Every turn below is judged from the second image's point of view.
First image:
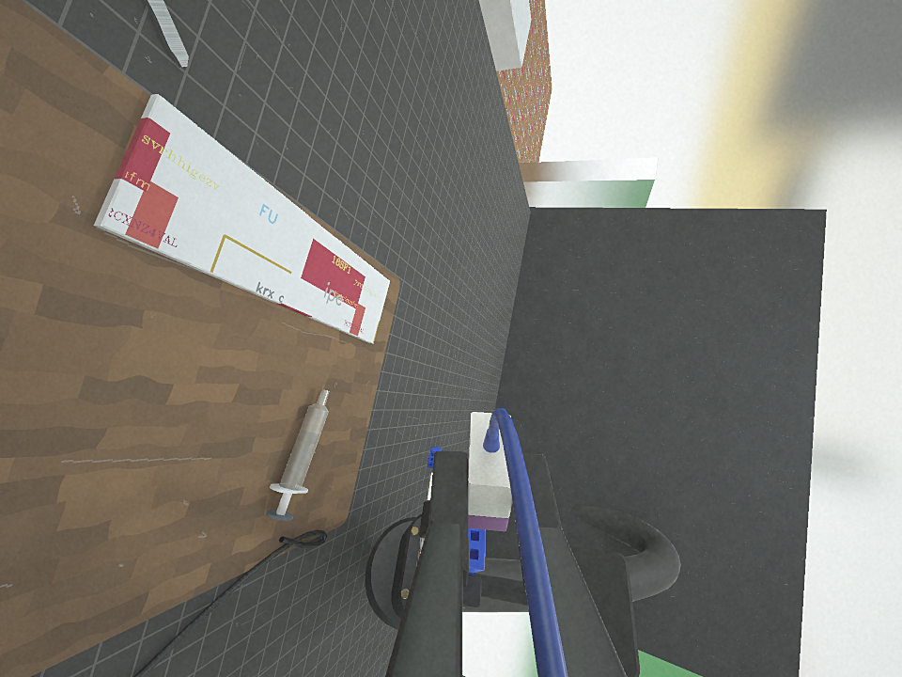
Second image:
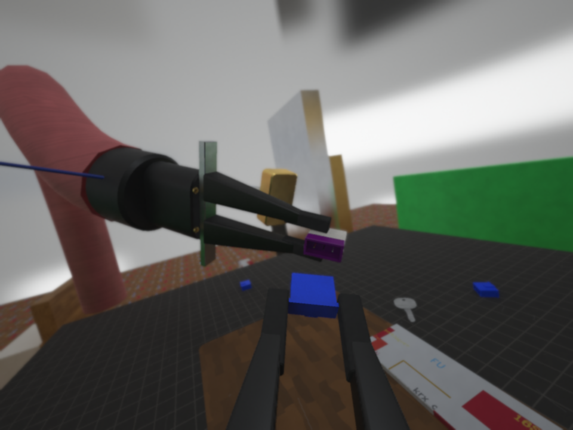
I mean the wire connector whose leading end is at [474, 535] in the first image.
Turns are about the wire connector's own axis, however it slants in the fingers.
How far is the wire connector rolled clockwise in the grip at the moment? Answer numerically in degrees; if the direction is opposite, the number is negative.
+2
